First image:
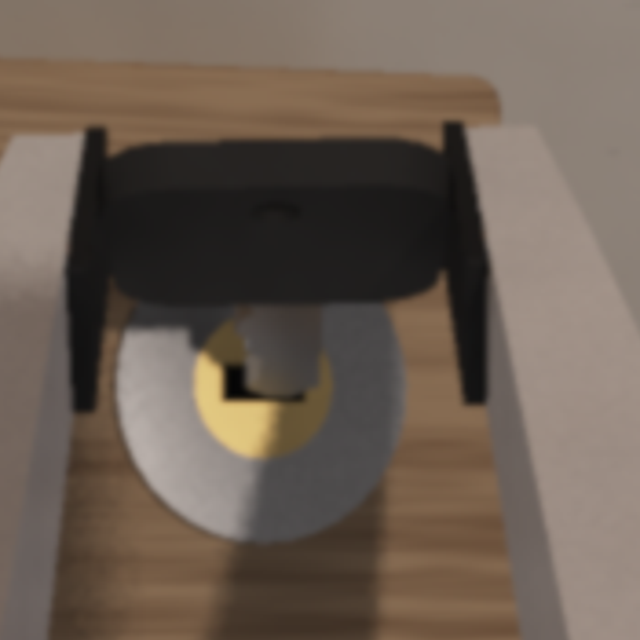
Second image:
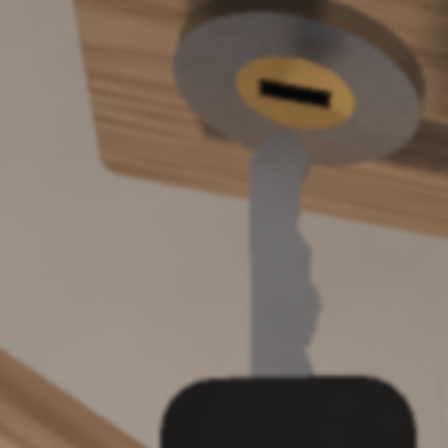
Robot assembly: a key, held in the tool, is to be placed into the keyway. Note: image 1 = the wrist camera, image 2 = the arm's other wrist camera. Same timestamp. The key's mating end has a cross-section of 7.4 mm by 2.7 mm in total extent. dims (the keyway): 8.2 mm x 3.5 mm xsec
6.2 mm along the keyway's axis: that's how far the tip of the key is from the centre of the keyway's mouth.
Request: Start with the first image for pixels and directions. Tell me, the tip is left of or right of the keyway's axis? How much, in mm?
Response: 0.0 mm
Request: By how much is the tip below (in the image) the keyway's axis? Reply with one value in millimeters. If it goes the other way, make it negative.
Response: 0.3
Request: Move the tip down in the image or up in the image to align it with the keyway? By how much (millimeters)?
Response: up, 0.3 mm
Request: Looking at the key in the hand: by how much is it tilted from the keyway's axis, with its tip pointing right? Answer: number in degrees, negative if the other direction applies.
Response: 14
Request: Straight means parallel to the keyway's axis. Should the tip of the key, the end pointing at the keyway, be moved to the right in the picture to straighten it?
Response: No
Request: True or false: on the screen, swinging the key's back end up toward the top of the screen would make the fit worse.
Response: True
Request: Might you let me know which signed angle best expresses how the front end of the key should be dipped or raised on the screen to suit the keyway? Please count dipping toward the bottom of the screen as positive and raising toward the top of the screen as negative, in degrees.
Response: -12°
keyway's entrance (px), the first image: [263, 383]
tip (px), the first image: [279, 381]
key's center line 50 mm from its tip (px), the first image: [275, 177]
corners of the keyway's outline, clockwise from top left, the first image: [221, 364], [305, 365], [306, 403], [221, 402]
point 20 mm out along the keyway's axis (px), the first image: [317, 365]
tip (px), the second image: [282, 137]
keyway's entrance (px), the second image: [295, 93]
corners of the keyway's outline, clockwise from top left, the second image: [258, 77], [331, 91], [330, 108], [259, 95]
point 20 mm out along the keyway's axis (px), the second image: [253, 246]
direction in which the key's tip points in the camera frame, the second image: [-0.02, -0.93, 0.36]
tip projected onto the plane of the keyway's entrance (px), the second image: [295, 91]
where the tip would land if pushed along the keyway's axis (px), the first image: [263, 387]
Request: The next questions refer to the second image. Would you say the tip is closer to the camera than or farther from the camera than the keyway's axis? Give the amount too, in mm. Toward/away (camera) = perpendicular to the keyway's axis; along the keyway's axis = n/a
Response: closer, 0.3 mm
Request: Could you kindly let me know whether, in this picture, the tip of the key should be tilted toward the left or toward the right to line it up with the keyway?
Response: The tip should be tilted toward the right.
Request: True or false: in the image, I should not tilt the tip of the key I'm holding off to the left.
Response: True
